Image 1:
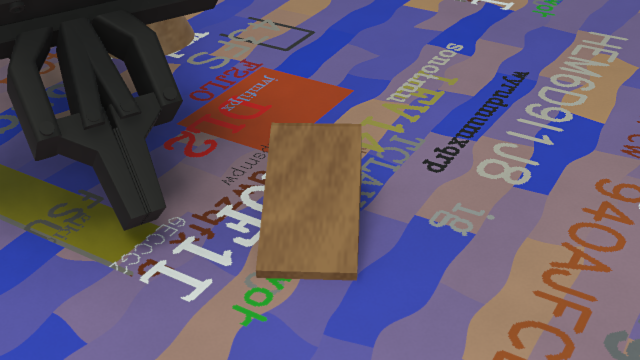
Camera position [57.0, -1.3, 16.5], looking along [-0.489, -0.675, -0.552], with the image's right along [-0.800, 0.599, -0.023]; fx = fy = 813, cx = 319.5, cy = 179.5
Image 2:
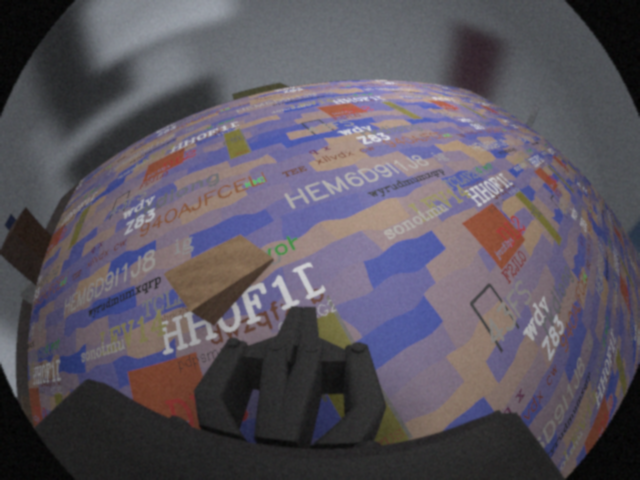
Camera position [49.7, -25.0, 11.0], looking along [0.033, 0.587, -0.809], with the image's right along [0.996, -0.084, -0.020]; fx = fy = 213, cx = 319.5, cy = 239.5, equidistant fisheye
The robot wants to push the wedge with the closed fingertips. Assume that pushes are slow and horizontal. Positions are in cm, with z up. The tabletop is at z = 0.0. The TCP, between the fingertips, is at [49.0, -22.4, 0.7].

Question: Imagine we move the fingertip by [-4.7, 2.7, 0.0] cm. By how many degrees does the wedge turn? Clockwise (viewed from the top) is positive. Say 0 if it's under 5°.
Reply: -18

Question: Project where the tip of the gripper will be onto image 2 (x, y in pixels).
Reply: [220, 278]
